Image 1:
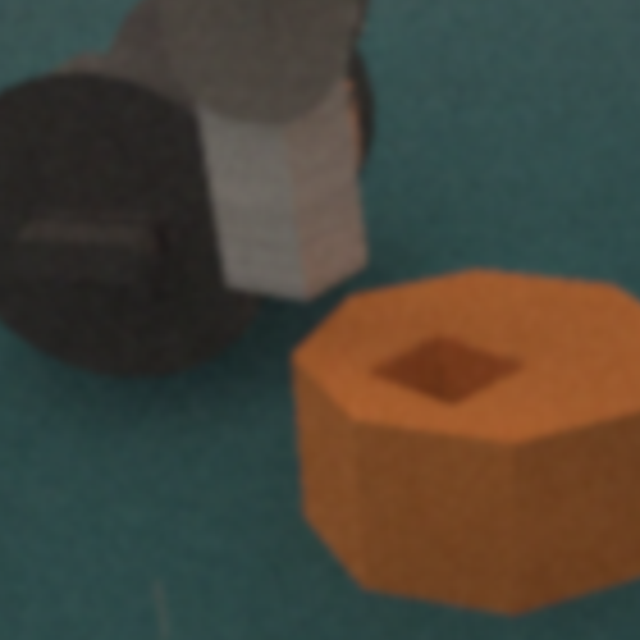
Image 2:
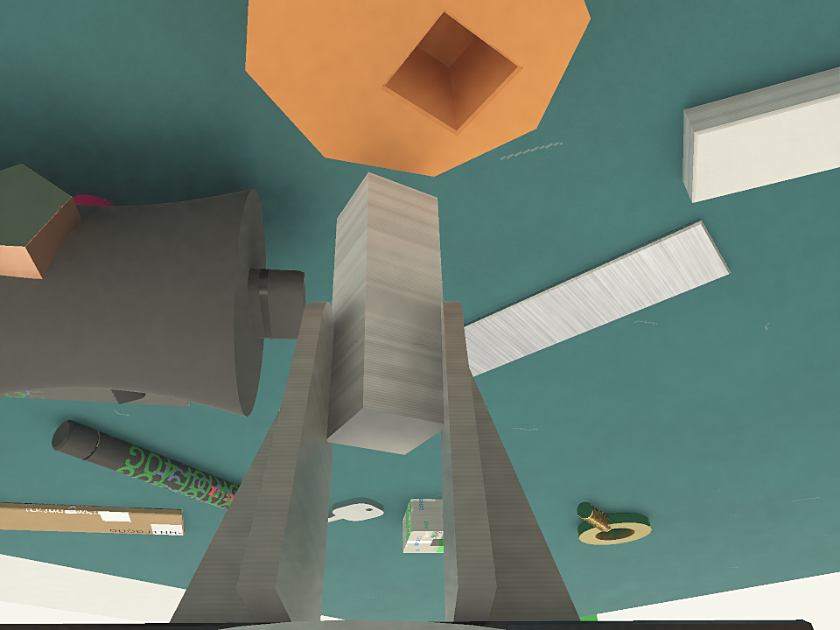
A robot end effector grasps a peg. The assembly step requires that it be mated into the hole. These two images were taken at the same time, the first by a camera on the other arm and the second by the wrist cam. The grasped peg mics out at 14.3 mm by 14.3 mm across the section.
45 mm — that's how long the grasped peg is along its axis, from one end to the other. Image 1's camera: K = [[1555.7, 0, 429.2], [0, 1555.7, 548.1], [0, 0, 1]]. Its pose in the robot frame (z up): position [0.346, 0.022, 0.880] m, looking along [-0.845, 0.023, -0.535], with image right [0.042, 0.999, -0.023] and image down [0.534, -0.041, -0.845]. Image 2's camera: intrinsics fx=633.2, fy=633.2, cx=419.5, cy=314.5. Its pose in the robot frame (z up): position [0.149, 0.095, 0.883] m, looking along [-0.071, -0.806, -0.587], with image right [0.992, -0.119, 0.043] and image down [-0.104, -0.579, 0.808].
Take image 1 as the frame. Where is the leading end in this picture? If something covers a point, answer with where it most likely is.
[297, 274]
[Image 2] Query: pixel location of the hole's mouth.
[451, 78]
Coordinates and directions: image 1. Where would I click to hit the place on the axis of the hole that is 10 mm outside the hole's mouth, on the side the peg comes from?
[445, 298]
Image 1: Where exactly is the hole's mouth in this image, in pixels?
[446, 366]
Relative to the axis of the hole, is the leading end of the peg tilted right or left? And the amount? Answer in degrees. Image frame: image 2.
1 degree right
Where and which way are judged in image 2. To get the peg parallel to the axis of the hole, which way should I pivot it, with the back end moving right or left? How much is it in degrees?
1 degree right
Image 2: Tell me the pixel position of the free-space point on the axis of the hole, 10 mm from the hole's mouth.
[455, 114]
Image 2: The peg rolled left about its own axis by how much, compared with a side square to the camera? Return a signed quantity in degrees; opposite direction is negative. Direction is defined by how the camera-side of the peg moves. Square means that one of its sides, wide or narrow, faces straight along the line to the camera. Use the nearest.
-27
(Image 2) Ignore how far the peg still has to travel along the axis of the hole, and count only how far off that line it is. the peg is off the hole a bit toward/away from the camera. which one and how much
away, 22 mm
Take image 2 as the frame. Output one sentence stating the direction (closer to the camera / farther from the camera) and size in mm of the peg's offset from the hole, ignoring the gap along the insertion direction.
The peg is 22 mm farther from the camera.
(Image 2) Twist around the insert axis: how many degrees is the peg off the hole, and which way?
8°, counterclockwise
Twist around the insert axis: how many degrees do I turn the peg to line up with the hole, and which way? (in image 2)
8°, clockwise
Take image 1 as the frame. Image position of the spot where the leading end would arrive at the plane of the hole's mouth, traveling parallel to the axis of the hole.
[301, 327]
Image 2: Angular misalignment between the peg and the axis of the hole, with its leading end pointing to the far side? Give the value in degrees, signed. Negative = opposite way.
-4
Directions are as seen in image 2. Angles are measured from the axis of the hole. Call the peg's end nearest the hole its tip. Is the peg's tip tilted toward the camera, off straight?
Yes.
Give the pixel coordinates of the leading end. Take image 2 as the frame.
[386, 208]
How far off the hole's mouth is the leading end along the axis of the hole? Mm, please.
8 mm
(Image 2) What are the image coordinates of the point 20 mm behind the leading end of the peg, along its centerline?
[386, 295]
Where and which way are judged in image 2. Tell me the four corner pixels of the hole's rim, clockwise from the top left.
[444, 13], [518, 68], [456, 132], [384, 87]
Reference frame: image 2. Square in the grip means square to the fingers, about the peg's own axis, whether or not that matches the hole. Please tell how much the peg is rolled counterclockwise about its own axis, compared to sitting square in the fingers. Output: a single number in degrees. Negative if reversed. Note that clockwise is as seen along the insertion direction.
-29
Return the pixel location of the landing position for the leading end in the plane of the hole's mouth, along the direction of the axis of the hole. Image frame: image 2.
[385, 178]
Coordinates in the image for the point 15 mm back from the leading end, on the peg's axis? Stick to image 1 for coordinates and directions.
[283, 172]
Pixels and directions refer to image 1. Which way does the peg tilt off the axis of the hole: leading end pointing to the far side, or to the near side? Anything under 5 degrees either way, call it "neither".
neither
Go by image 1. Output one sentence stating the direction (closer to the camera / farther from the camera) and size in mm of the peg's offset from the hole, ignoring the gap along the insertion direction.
The peg is 15 mm farther from the camera.
